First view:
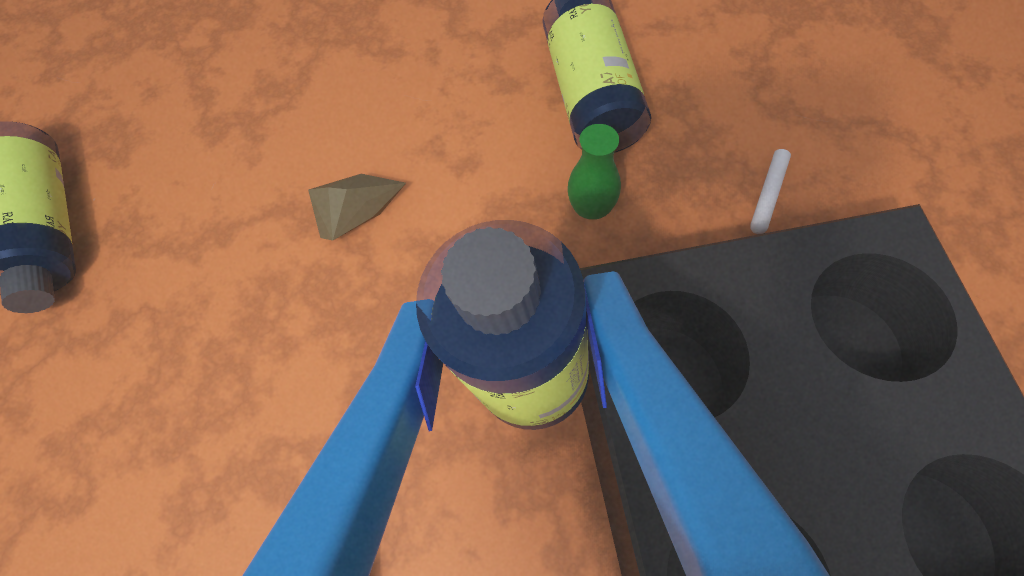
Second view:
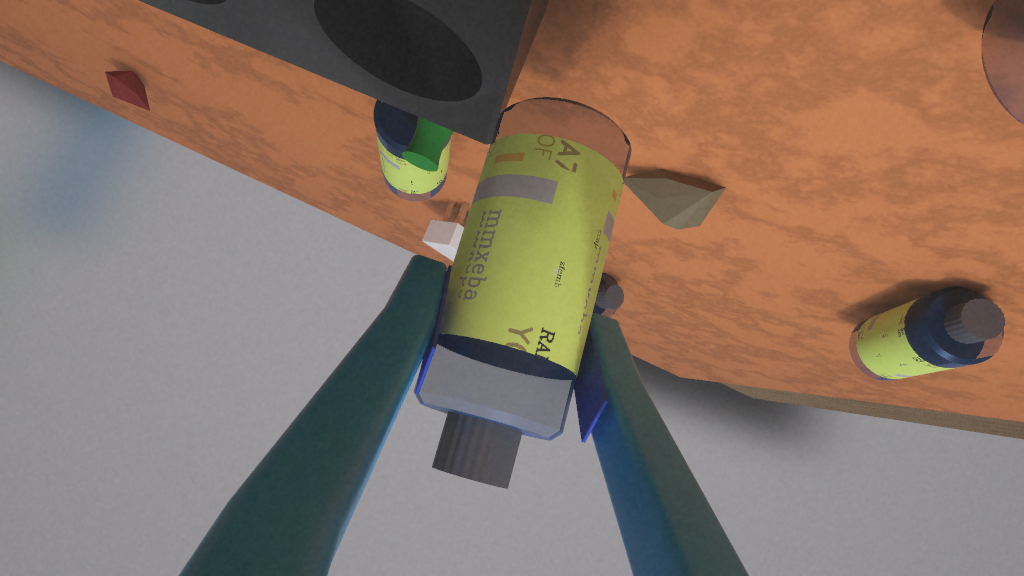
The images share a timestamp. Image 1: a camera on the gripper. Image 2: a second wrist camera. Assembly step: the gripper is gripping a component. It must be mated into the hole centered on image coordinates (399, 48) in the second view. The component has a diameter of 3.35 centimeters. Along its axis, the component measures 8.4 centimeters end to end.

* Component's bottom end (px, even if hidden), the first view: (532, 373)
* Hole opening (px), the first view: (677, 354)
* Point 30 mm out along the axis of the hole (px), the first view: (698, 317)
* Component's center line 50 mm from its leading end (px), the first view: (512, 326)
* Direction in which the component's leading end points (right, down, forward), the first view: [0.12, 0.34, 0.93]
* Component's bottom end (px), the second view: (565, 133)
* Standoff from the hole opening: 2.6 mm
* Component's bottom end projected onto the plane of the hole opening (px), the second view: (569, 124)
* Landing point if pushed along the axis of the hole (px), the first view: (533, 376)
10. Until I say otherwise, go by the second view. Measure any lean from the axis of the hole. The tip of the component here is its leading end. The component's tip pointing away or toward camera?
away
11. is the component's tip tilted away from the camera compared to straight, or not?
yes
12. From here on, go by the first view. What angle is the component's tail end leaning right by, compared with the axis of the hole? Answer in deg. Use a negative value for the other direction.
-2
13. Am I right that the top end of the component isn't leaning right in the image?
Yes
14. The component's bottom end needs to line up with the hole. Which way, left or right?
Right
